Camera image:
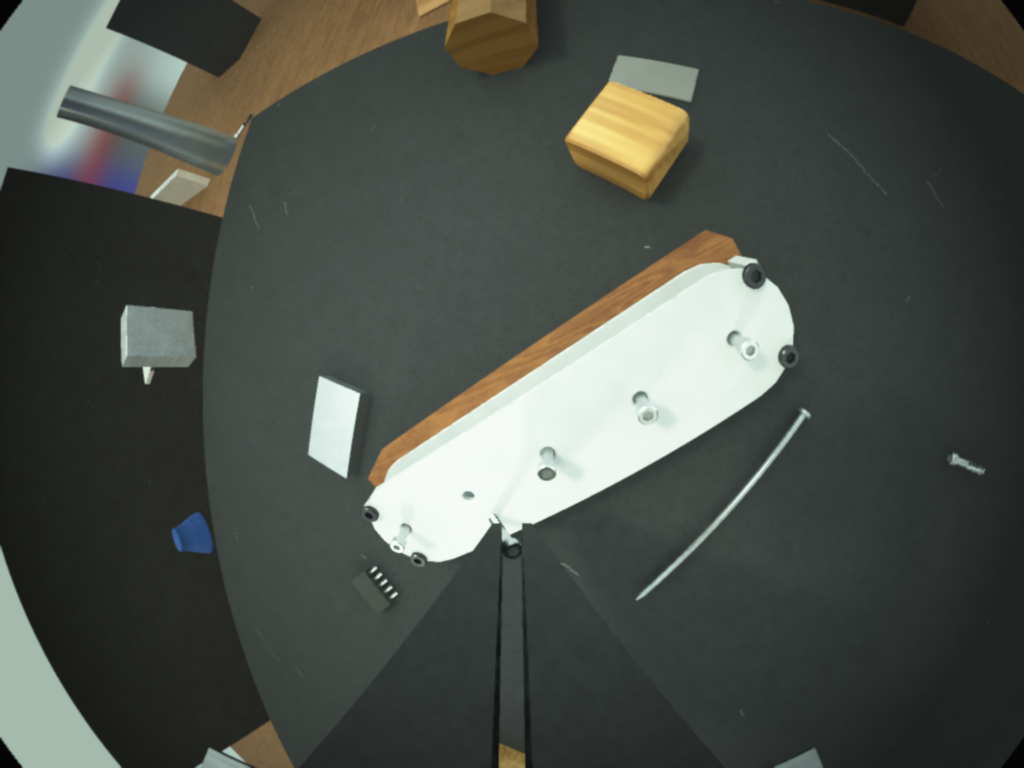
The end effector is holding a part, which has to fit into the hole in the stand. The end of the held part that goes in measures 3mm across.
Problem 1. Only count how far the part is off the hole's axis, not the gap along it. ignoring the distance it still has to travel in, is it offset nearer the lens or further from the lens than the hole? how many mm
further from the lens, 5 mm

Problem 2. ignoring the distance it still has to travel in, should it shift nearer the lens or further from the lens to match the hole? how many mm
nearer the lens, 5 mm

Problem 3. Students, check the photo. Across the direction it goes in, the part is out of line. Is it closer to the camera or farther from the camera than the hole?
Farther

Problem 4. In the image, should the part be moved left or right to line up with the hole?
Left

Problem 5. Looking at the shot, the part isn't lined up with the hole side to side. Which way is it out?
Right

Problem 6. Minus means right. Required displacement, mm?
8 mm

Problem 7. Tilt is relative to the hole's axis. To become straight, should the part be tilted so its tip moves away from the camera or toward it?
It should be tilted so its tip moves toward the camera.

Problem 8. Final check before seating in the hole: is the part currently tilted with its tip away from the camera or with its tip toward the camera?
It is tilted with its tip 26° away from the camera.

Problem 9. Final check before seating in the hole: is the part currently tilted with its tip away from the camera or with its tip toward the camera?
It is tilted with its tip 26° away from the camera.

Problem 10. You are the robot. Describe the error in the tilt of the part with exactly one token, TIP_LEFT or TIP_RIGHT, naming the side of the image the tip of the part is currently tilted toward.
TIP_LEFT

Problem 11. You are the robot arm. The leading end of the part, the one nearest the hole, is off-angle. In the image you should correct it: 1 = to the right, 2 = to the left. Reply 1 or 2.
1
